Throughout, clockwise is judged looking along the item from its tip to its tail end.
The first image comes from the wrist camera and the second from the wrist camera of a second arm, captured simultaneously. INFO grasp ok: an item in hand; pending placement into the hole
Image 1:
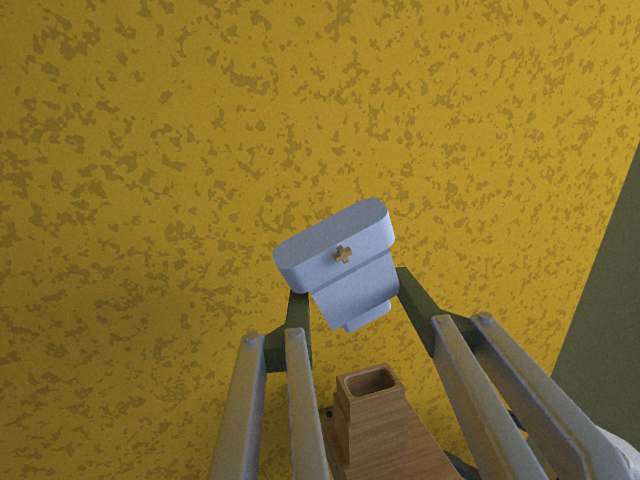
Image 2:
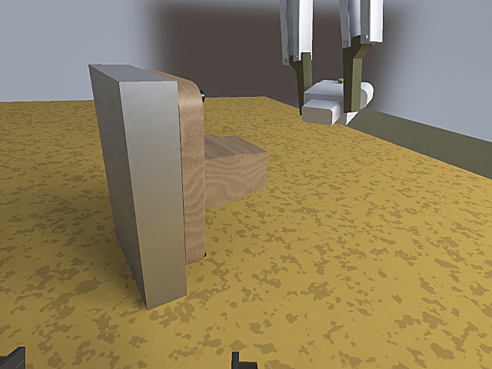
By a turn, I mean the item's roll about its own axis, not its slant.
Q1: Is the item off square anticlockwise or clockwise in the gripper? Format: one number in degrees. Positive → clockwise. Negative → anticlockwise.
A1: 16
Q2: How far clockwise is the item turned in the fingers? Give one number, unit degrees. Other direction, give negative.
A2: 16
